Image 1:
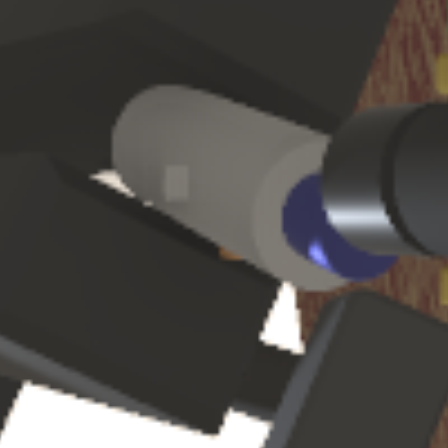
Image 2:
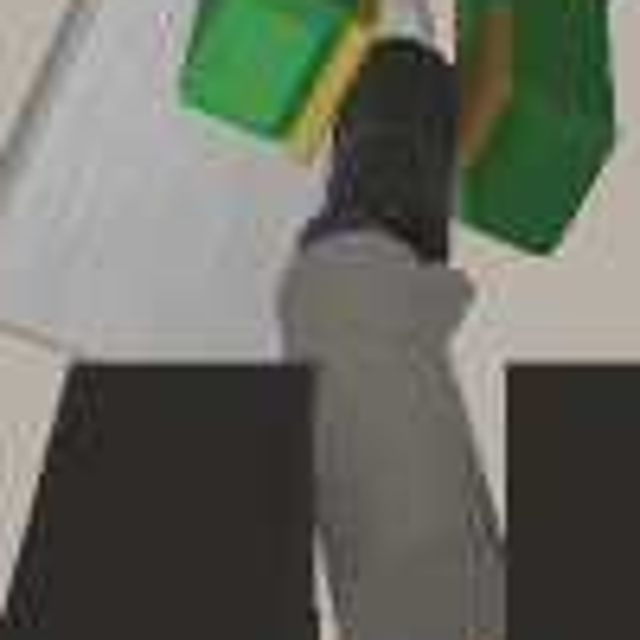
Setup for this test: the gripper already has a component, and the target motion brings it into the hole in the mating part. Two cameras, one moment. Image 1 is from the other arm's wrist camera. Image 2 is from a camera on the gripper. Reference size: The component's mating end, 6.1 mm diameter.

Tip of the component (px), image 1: [364, 235]
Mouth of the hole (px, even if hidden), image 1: [382, 180]
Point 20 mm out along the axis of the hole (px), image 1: [243, 182]
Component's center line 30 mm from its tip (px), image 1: [204, 161]
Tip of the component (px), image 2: [340, 244]
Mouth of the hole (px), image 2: [385, 245]
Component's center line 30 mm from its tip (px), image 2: [406, 522]
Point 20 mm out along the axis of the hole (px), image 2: [371, 417]
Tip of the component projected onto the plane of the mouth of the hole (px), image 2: [342, 221]
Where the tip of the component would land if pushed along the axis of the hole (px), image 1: [388, 236]

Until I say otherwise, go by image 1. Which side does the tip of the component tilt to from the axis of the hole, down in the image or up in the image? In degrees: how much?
Down, 10.1°

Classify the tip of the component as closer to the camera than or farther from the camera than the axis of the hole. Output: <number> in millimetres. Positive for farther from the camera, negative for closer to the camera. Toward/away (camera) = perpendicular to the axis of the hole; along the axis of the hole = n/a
0.5

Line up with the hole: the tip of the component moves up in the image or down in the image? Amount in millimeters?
Up, 3.5 mm

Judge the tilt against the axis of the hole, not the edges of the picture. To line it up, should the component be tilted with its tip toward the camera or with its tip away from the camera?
Tilt it 4.0° with its tip away from the camera.

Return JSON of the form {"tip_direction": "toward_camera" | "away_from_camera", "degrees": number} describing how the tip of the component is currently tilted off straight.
{"tip_direction": "toward_camera", "degrees": 4.0}

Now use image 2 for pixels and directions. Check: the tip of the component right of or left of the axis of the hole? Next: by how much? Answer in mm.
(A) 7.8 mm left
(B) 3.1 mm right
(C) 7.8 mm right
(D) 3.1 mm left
D
